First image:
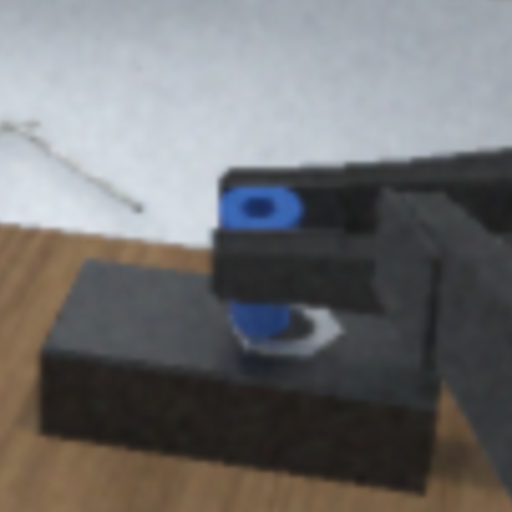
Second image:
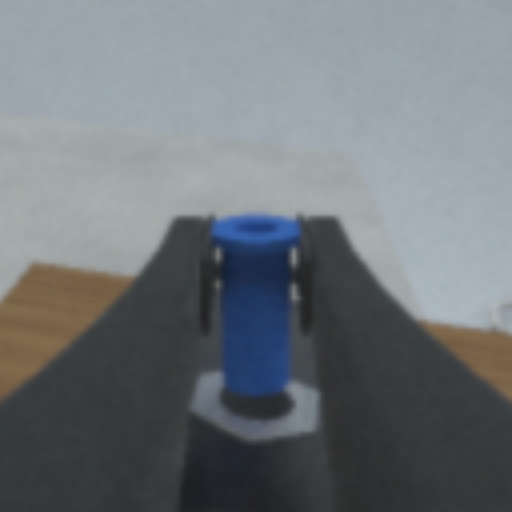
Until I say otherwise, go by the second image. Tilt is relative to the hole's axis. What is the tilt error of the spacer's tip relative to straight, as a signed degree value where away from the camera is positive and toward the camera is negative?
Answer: -3°
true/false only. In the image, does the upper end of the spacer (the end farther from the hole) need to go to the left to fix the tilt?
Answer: false
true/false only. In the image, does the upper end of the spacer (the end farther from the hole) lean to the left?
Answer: true
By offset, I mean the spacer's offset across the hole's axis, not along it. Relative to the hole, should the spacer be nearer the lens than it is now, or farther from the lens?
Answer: Nearer
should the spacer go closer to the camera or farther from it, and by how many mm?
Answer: closer to the camera, 4.7 mm
